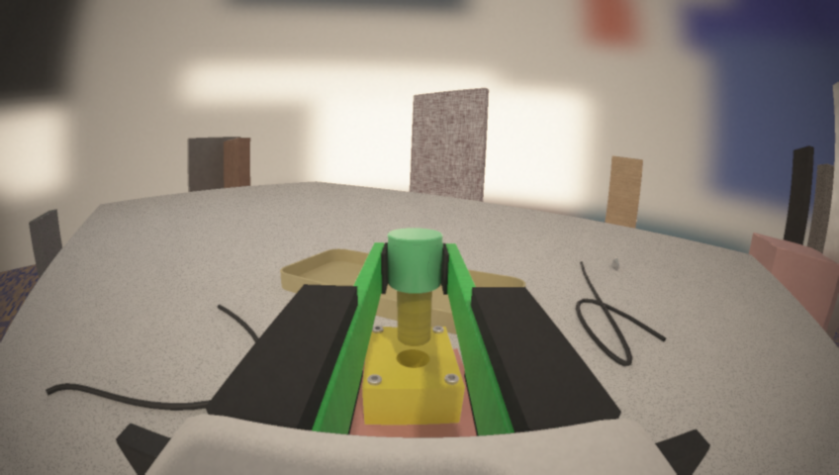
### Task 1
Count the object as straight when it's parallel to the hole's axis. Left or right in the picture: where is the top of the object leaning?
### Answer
Left
